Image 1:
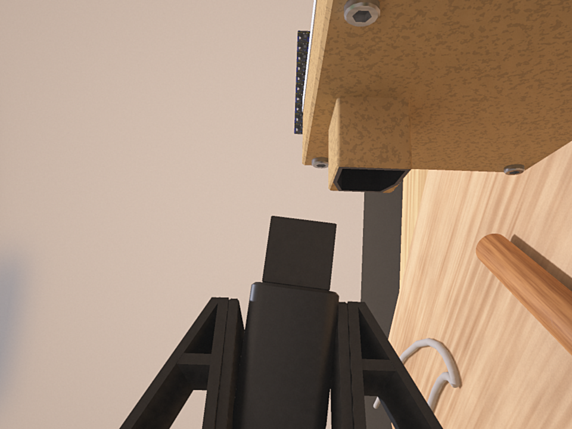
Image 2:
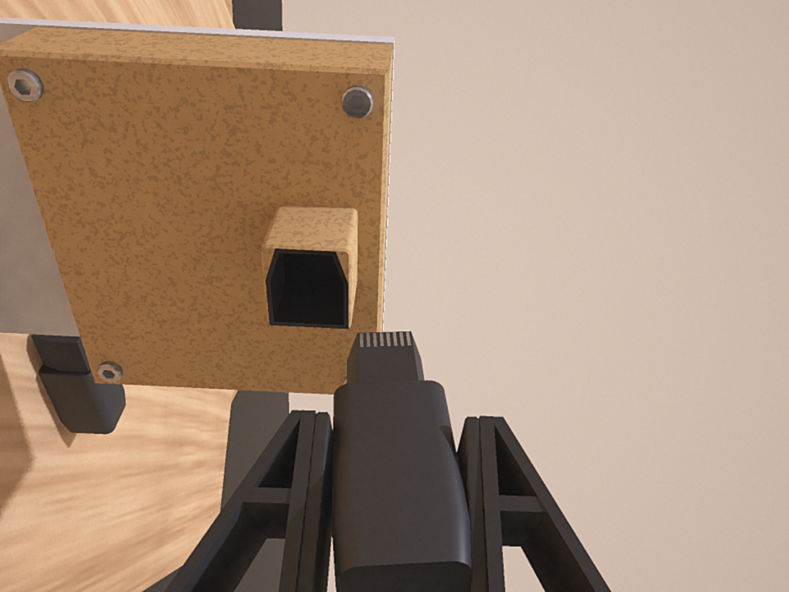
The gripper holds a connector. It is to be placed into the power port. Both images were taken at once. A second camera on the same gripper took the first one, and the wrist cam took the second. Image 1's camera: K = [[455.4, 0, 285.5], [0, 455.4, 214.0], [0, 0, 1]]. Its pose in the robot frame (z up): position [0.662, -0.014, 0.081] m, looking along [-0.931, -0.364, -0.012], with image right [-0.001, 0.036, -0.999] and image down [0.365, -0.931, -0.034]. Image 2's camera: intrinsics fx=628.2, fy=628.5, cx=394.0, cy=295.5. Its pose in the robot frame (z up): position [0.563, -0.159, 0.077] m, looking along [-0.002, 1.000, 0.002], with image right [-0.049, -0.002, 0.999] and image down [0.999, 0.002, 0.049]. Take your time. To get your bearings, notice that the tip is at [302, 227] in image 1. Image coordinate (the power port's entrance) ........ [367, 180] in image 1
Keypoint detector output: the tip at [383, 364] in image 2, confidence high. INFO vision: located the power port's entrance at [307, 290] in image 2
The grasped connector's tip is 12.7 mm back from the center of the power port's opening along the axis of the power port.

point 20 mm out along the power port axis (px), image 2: [289, 362]
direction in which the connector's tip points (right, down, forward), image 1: [0.13, -0.96, 0.24]
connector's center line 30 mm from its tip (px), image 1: [284, 378]
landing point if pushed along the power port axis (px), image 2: [386, 319]
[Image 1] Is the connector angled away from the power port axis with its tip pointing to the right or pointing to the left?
right
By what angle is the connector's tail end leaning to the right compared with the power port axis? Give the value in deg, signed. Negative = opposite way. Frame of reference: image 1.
-6
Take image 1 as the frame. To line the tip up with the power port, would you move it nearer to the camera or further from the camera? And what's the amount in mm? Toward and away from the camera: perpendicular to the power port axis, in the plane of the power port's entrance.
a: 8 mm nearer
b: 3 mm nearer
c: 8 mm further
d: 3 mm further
c
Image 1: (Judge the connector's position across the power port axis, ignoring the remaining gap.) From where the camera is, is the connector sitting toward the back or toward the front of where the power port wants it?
front
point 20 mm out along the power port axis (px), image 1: [368, 268]
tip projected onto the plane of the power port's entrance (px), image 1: [303, 169]
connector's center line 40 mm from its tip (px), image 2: [402, 584]
